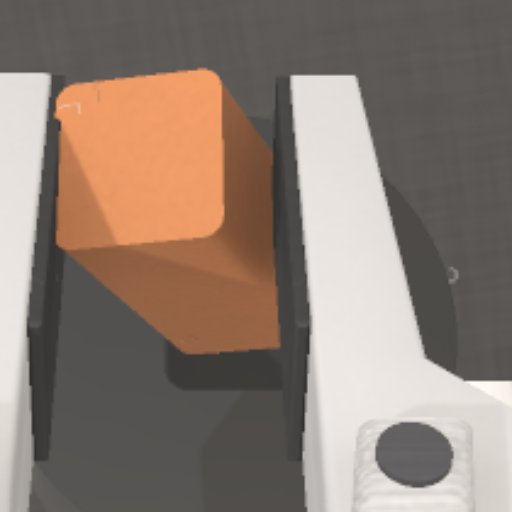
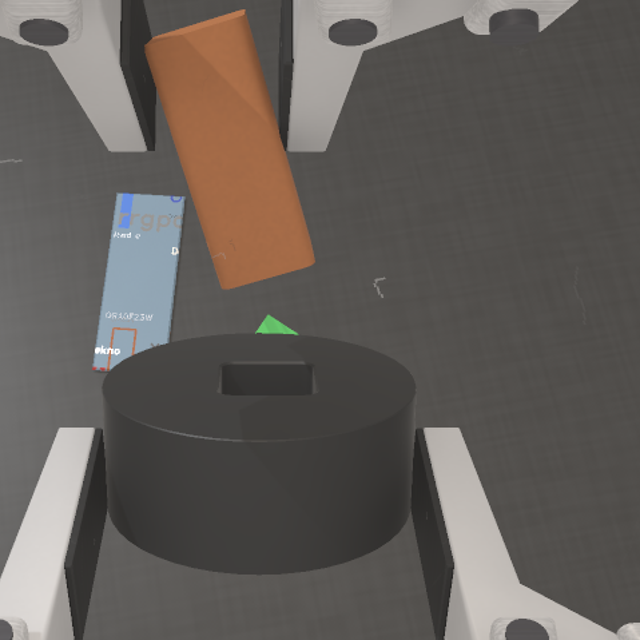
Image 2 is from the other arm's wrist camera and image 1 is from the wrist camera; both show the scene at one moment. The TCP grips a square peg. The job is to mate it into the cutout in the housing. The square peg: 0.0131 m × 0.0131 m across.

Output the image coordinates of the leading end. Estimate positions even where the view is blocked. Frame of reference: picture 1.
[245, 277]
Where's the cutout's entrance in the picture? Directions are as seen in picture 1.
[238, 317]
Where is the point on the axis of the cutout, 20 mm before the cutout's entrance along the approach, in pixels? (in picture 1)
[246, 242]
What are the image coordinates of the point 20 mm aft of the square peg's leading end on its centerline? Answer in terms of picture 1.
[184, 209]
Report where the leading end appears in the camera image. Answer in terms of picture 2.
[267, 263]
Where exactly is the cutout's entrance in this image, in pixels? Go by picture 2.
[267, 377]
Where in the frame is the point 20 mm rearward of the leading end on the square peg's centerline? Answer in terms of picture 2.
[224, 123]
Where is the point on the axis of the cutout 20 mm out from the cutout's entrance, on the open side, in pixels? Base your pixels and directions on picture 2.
[267, 242]
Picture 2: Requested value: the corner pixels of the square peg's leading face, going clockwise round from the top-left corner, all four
[223, 262], [310, 237], [315, 264], [221, 291]
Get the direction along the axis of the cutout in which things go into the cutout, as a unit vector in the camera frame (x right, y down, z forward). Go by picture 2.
[0.00, 0.95, 0.30]
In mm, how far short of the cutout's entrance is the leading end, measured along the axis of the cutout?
18 mm
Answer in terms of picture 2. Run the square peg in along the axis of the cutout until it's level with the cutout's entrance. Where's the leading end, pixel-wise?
[267, 382]
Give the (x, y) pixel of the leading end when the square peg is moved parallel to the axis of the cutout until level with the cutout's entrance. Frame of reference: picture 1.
[238, 340]
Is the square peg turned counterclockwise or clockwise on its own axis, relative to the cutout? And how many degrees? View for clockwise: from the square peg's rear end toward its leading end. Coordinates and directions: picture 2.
0 degrees
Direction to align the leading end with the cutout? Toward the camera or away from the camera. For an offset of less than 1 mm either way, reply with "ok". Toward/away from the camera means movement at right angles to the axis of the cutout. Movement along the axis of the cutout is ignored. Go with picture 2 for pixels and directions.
away
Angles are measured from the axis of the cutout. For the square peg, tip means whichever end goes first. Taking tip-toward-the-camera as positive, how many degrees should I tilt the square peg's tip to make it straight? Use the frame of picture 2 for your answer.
4 degrees
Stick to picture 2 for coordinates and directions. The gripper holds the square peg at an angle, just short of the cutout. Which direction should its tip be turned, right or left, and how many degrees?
Left, 16 degrees
